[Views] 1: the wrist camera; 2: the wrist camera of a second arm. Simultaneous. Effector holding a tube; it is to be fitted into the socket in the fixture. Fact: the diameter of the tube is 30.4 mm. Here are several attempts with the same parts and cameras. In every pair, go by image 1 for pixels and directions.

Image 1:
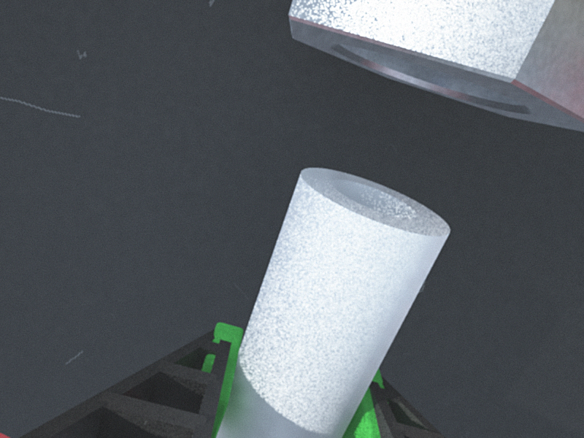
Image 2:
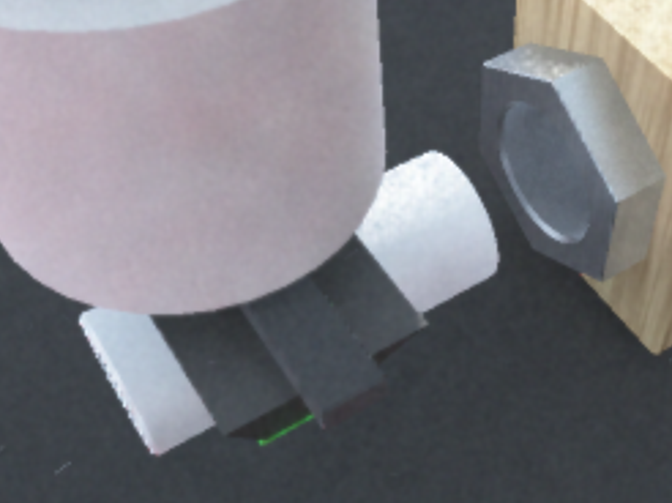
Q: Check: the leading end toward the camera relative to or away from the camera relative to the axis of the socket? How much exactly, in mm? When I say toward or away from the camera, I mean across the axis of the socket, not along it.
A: 0.0 mm

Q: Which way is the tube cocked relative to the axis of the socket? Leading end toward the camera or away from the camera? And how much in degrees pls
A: 0.0°

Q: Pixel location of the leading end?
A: (373, 197)

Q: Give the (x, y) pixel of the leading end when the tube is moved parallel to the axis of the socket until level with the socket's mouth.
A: (424, 79)

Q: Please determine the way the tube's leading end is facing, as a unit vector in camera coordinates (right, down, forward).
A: [0.31, -0.88, -0.35]

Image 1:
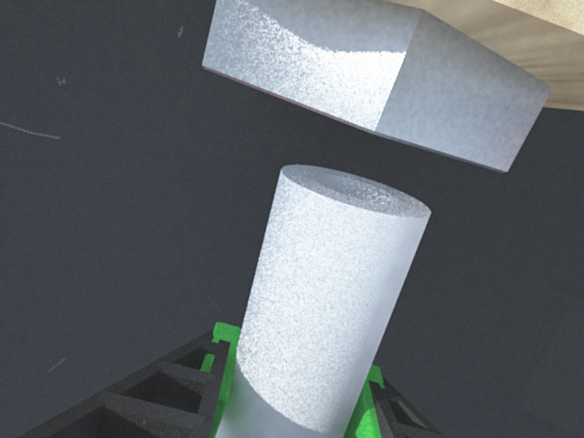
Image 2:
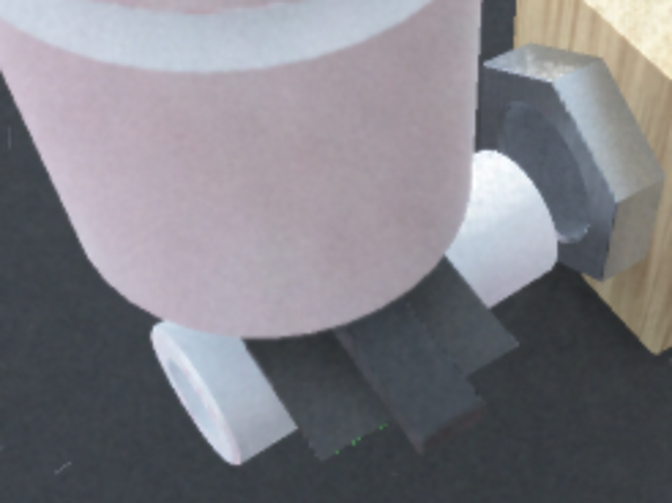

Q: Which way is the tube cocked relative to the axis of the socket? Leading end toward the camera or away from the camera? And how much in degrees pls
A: 0.9° away

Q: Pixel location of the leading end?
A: (354, 187)

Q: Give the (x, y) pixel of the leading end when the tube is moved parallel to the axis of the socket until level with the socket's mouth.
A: (379, 126)

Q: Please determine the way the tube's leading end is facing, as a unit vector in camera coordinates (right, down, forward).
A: [0.25, -0.92, -0.31]
